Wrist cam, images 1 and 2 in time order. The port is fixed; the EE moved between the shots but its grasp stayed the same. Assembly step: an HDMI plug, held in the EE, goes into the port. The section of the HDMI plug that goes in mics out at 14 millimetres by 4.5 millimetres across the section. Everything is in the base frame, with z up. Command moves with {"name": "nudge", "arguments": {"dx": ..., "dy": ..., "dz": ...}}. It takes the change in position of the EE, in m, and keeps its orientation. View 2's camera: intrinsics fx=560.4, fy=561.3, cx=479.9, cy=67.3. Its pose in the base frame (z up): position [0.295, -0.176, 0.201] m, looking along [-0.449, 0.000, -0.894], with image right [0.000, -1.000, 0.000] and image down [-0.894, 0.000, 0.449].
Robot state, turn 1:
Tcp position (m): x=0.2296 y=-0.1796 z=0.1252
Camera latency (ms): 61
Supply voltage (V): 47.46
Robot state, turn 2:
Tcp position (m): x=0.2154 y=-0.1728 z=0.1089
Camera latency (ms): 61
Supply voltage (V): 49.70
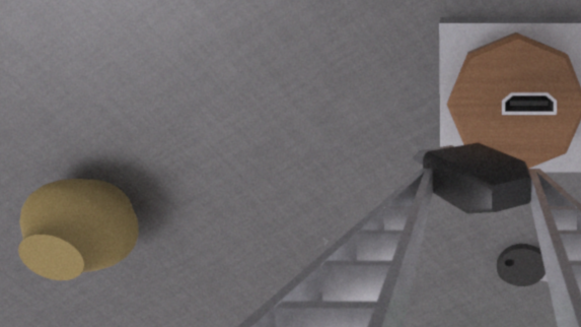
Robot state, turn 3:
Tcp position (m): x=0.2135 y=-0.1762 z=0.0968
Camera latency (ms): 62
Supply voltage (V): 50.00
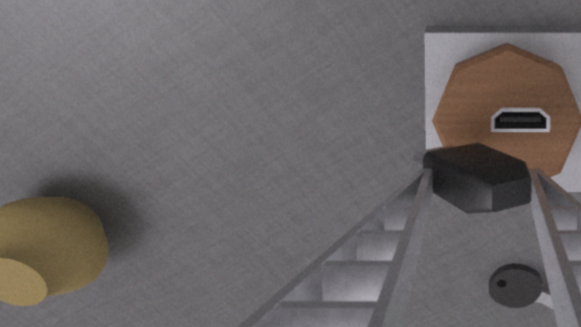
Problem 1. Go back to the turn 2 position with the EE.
{"name": "nudge", "arguments": {"dx": 0.0019, "dy": 0.0034, "dz": 0.0121}}
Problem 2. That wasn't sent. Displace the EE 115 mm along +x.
{"name": "nudge", "arguments": {"dx": 0.1150, "dy": 0.0000, "dz": 0.0000}}
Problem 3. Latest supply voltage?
50.00 V
